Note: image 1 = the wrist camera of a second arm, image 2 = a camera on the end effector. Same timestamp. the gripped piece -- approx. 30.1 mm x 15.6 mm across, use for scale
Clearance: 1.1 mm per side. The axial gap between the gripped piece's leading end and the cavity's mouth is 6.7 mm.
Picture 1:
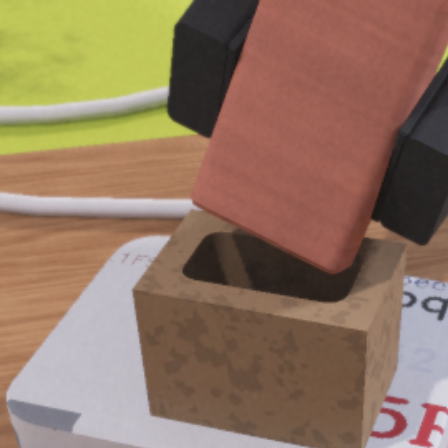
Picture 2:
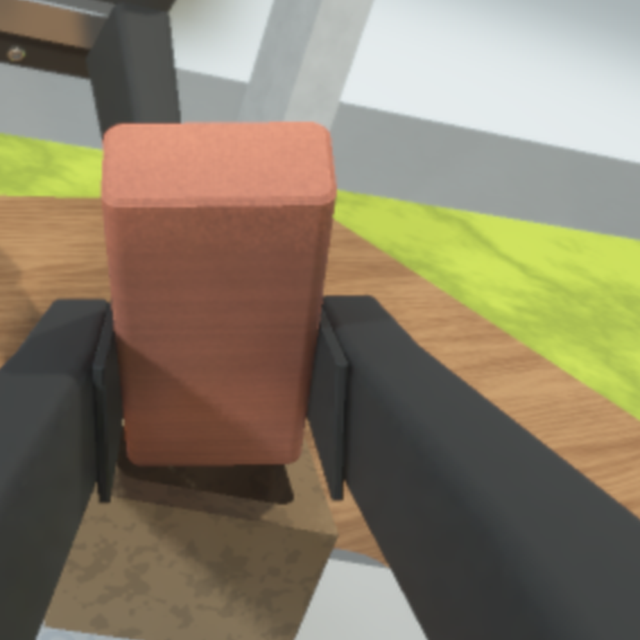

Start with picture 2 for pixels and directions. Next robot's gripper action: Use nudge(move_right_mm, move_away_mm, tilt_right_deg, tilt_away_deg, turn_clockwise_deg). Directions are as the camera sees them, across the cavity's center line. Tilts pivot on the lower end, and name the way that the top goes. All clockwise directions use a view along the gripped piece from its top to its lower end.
nudge(0.3, -0.9, 10, 29, -2)
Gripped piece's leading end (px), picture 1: (271, 236)
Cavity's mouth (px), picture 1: (273, 265)
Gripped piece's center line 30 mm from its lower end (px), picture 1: (337, 68)
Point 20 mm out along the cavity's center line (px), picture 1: (270, 163)
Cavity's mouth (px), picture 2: (204, 463)
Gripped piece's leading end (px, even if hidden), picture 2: (213, 429)
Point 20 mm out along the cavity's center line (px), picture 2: (236, 368)
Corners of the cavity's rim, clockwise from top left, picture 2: (114, 421), (281, 452), (297, 507), (117, 476)
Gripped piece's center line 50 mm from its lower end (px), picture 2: (216, 233)
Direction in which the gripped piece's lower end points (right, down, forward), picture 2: [0.01, 0.59, 0.81]
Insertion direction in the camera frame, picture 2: [-0.27, 0.85, 0.45]
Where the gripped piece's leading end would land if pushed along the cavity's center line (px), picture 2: (203, 460)
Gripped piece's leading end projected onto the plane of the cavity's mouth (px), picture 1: (272, 268)
